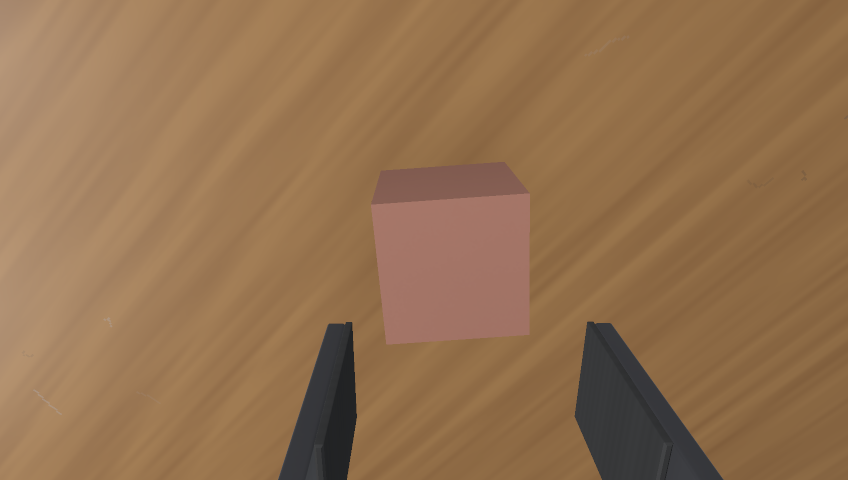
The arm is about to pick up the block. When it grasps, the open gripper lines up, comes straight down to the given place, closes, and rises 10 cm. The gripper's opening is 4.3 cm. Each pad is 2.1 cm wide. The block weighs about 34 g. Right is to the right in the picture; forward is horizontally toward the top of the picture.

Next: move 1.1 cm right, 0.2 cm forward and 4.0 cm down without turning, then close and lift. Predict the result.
A finger hits the block on the way in.

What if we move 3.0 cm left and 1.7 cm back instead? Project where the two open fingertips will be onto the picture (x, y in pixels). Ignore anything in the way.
[211, 445] and [425, 444]

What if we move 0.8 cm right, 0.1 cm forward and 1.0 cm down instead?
[400, 338] and [606, 338]
